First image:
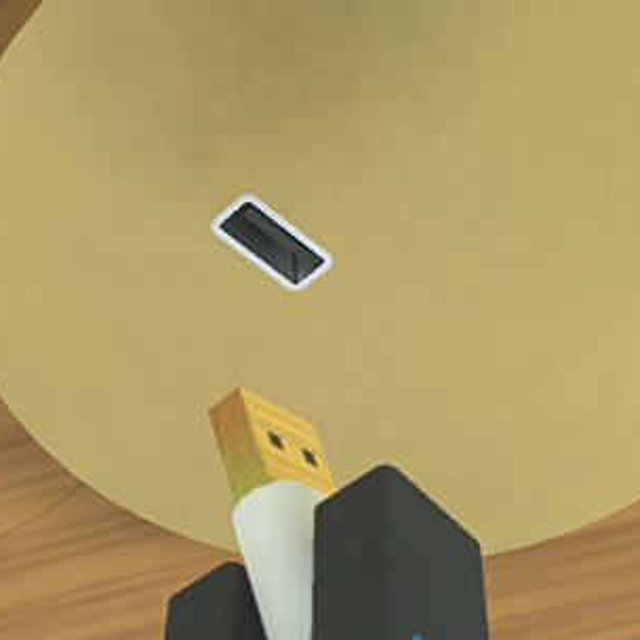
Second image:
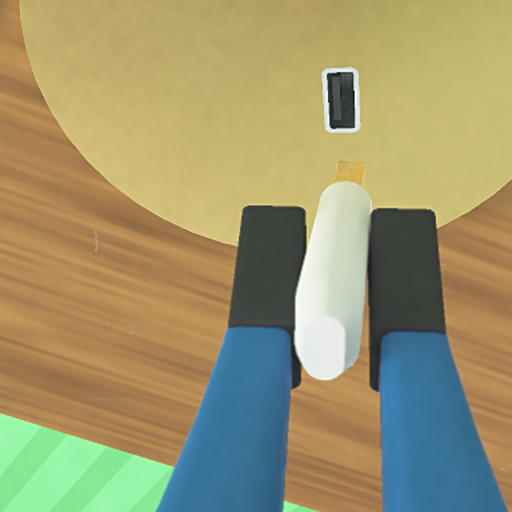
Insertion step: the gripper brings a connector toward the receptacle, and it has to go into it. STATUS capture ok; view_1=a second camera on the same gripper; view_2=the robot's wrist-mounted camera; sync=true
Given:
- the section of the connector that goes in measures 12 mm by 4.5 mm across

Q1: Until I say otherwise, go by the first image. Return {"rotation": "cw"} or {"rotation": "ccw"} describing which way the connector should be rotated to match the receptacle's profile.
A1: {"rotation": "ccw"}
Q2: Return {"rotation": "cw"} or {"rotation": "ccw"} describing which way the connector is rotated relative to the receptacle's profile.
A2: {"rotation": "cw"}
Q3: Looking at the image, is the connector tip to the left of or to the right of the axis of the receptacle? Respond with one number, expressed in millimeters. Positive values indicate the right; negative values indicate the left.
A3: -2
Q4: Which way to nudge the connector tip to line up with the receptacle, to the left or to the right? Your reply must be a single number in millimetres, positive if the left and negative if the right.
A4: -2
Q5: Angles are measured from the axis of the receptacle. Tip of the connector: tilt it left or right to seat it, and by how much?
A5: Right by 13°
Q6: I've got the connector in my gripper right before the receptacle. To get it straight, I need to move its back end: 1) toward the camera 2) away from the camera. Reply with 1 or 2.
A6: 1
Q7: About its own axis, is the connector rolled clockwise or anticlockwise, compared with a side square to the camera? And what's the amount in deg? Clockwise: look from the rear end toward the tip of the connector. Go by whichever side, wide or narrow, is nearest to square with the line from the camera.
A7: Anticlockwise, 30 degrees
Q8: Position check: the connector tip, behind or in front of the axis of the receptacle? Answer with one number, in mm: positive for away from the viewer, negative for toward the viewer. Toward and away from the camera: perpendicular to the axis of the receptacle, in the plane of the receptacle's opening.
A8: 0
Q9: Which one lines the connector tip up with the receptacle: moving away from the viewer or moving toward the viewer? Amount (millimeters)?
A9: 0 mm
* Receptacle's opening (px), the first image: [272, 243]
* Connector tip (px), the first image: [261, 417]
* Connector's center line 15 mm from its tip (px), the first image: [301, 538]
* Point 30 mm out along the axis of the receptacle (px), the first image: [280, 426]
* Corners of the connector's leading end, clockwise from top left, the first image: [205, 409], [238, 384], [314, 424], [282, 448]
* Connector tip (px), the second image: [350, 195]
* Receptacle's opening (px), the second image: [341, 100]
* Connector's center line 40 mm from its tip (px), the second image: [330, 309]
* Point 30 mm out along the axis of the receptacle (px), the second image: [339, 196]
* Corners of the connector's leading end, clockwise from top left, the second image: [337, 160], [365, 161], [362, 229], [335, 227]
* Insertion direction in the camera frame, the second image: [0.07, -0.57, 0.82]
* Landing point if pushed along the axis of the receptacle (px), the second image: [350, 105]
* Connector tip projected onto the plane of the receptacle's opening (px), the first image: [255, 247]
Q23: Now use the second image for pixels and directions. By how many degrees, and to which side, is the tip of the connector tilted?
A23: 4° to the right
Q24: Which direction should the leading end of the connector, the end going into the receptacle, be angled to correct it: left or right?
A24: left
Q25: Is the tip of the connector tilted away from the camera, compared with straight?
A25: Yes
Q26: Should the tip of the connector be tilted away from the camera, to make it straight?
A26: No
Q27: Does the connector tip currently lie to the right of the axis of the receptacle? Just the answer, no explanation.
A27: Yes
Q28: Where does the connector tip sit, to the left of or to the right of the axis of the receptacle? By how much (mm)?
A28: Right, 2 mm
